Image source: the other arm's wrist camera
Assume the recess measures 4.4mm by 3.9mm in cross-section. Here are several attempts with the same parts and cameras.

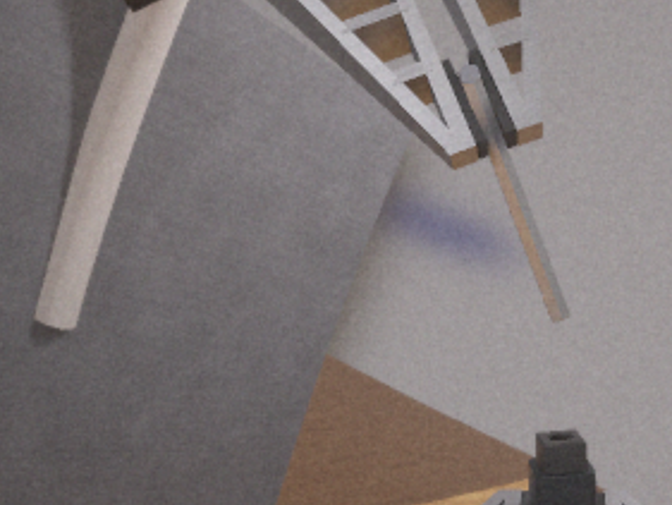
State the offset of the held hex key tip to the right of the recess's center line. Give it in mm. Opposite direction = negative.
+0.6
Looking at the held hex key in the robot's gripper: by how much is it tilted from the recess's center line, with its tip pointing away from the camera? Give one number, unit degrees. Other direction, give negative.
+4

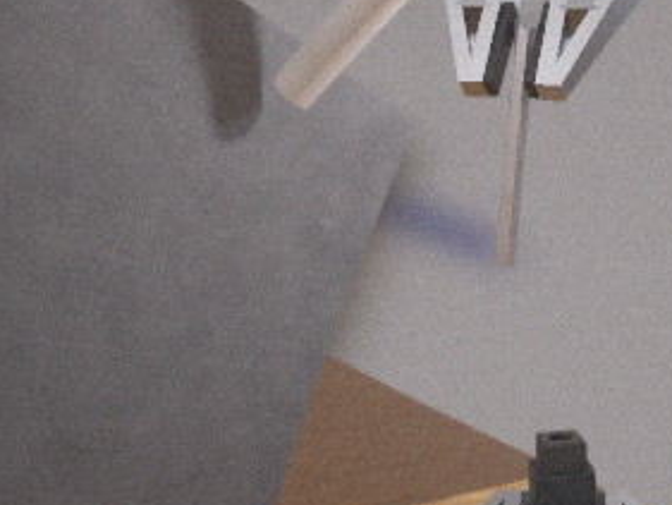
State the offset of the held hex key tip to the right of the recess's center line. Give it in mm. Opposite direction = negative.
-8.8
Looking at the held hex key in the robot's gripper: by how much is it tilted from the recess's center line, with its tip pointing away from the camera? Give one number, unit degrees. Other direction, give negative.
+4

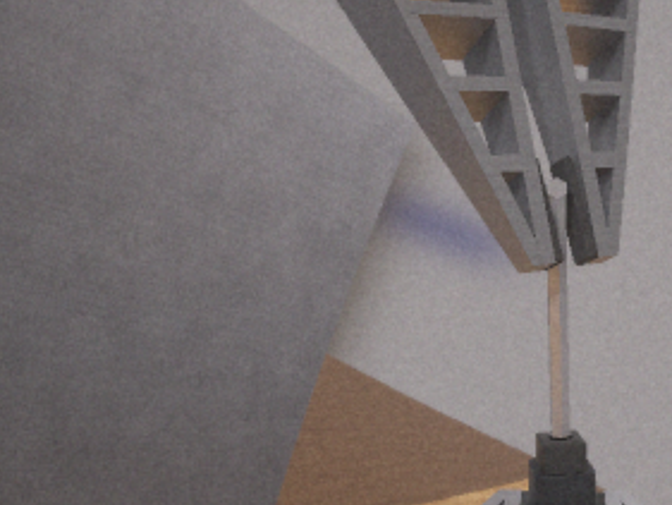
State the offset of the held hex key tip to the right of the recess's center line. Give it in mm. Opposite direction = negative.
0.0
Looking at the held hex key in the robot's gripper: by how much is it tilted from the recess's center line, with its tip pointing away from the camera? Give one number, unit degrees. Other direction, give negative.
0

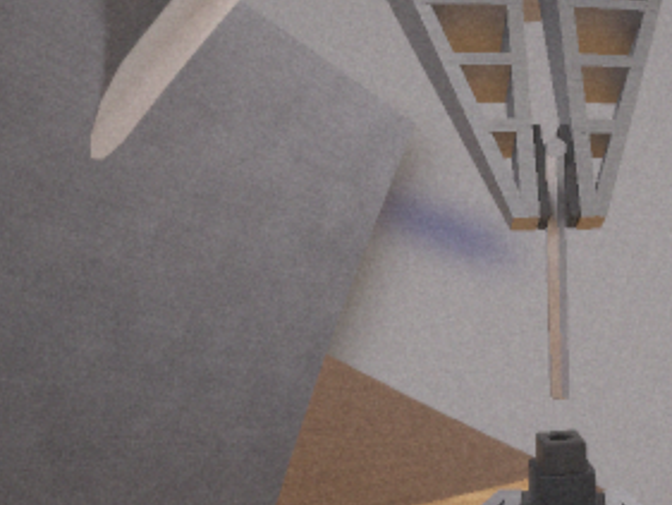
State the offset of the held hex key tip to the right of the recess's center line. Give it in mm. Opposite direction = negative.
0.0
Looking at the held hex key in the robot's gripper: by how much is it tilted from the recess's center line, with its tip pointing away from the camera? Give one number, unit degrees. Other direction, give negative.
0

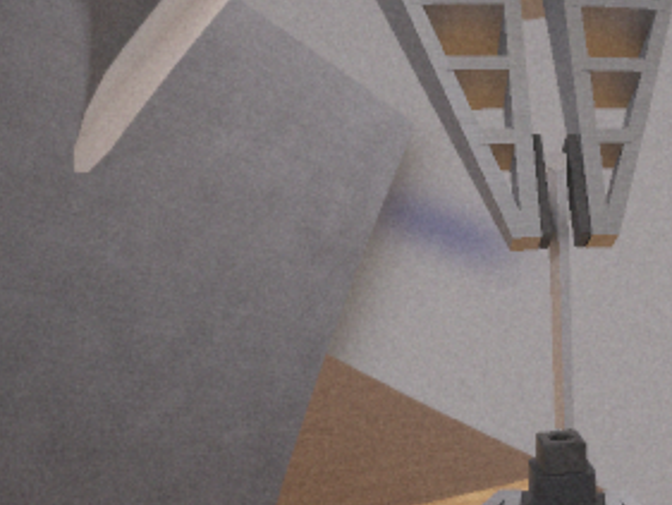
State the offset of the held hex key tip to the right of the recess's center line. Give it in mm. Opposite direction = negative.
+0.7
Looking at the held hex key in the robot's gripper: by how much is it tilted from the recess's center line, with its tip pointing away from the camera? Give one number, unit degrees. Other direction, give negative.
+1

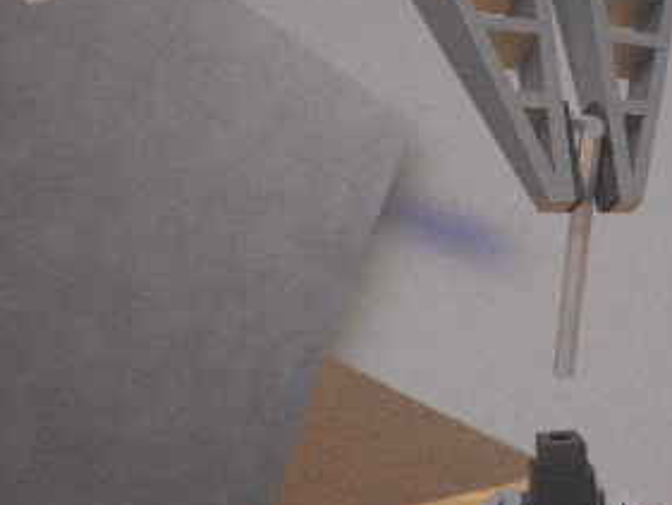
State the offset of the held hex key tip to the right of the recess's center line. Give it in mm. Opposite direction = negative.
+0.7
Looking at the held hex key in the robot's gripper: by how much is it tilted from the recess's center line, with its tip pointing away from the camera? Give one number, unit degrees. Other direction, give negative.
+11

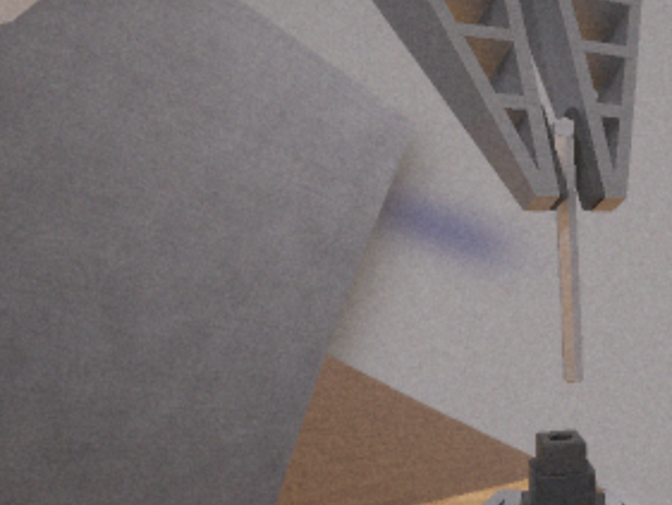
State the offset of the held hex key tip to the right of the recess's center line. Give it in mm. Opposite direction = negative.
+2.4
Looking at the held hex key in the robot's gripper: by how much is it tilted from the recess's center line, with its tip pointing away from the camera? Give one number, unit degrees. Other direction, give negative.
+3
